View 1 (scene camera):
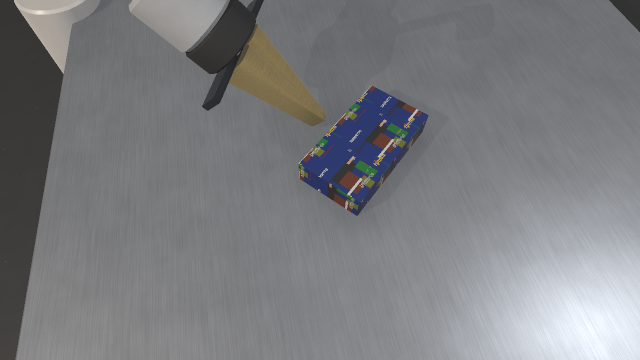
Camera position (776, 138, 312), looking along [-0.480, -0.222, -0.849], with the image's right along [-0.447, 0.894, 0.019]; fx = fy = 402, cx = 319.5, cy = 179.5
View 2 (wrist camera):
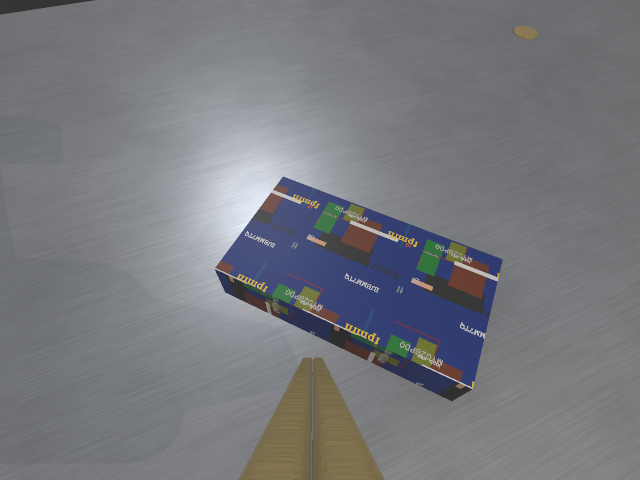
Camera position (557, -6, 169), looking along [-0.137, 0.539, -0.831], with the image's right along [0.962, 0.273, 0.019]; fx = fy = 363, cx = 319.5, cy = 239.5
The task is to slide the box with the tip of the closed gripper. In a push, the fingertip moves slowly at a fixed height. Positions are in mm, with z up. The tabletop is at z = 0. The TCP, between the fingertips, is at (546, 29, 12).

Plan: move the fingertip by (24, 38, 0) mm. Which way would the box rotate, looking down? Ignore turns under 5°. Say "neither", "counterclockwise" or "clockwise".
counterclockwise

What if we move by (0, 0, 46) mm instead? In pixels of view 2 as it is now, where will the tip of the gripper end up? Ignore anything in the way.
(312, 340)

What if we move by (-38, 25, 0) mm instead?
(249, 298)
